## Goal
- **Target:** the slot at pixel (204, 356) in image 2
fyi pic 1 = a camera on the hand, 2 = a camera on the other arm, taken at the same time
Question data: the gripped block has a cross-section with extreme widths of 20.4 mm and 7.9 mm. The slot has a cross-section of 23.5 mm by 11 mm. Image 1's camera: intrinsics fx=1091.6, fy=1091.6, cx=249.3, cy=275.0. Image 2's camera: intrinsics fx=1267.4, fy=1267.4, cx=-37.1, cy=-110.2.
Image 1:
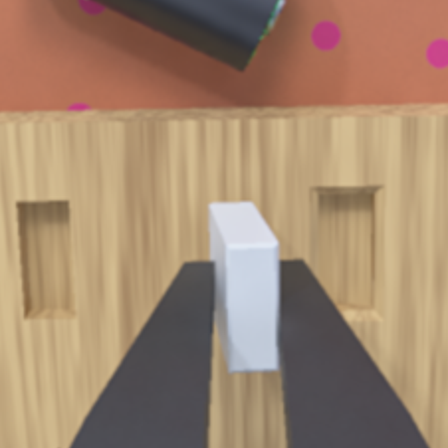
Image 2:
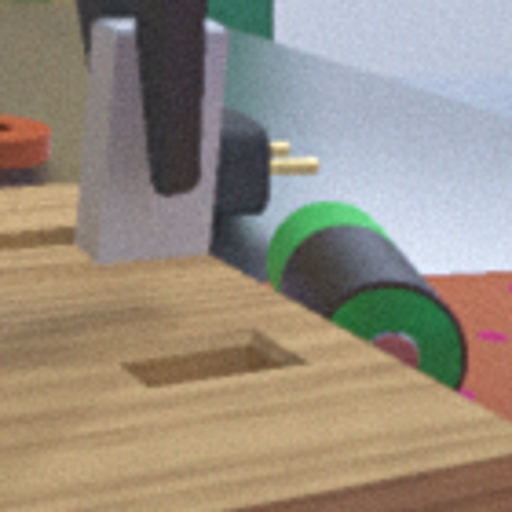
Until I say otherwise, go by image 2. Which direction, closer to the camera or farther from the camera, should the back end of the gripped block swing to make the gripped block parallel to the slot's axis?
Farther
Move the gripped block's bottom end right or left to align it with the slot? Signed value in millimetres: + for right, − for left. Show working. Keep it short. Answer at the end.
Tip at (141, 251), slot at (204, 356)
Gap along the axis ≈ 8.3 mm
Pushed straight in, it lands at (139, 302)
Its miss has a component of 66.0 px left
Scale that way ≈ 6.58 px/mm
Offset = 66.0 / 6.58 = 10.0 mm
Final answer: 10.0
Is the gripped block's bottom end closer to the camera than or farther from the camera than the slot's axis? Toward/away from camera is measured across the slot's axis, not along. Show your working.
Image 2: tip at (141, 251), slot at (204, 356)
Image 1: tip at (231, 256), slot at (347, 254)
Let g be the gap along the axis, d the offset away from image 2's camera, and s the offset to the right in image 2
s ≈ -10.0 mm
In image 2 it looks 15.0 mm out along the axis: 0.93 g + 0.36 d + 0.01 s = 15.0
In image 1 it looks -8.3 mm out along the axis: 0.24 g - 0.79 d - 0.56 s = -8.3
Solving: g = 8.4 mm, d = 20.2 mm
Final answer: Farther
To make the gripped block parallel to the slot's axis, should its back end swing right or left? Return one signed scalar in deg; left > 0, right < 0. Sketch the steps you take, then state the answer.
Tip at (141, 251)
10 mm back along its center line: (146, 192)
If it were straight, that would be at (143, 191)
The difference has a component of 3.6 px right
At about 6.23 px/mm, that's 3.6 / 6.23 = 0.6 mm
Its back end leans asin(0.6 / 10) = 3° that way, so its tip points left
Final answer: 3
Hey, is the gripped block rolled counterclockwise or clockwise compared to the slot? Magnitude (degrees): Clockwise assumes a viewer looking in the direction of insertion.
0°
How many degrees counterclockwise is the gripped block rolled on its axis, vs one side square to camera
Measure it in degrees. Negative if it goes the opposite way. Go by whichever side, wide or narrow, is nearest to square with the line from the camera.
31
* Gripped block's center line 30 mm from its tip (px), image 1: (248, 296)
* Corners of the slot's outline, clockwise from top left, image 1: (318, 195), (376, 194), (374, 312), (319, 313)
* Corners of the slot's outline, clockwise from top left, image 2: (114, 352), (250, 333), (294, 360), (153, 381)
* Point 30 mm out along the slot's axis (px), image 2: (210, 152)
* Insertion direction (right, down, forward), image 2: [-0.03, 1.00, 0.03]
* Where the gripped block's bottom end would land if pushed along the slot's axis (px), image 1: (231, 246)
